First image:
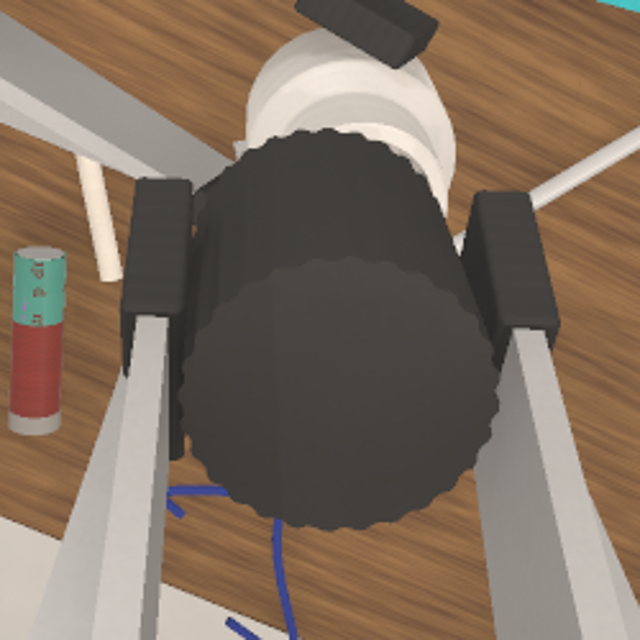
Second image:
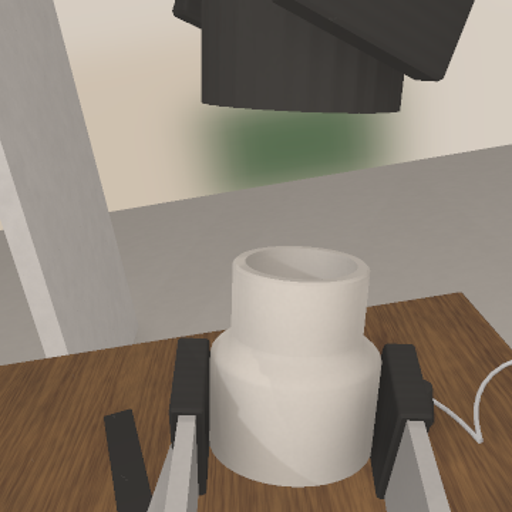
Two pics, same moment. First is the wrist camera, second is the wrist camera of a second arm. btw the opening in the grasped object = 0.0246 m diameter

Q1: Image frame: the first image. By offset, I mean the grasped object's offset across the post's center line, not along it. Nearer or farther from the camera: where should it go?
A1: farther

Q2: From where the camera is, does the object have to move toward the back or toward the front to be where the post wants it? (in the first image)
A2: back

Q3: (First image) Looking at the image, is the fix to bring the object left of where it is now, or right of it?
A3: The fix is to bring it right.

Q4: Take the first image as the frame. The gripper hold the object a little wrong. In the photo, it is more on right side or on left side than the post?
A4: Left side

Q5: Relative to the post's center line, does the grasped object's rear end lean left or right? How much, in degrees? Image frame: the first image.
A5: 0°
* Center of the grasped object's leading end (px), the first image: (319, 246)
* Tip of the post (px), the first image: (361, 206)
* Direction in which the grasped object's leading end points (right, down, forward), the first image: [-0.01, -0.38, 0.92]
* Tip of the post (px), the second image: (301, 262)
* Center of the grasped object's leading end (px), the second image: (300, 106)
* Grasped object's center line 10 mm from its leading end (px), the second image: (304, 29)
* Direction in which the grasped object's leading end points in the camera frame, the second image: [-0.04, 0.92, 0.38]
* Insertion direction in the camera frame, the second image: [-0.04, 0.92, 0.38]
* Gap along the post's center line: 25.7 mm
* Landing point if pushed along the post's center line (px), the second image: (290, 278)
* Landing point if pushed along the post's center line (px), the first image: (308, 161)
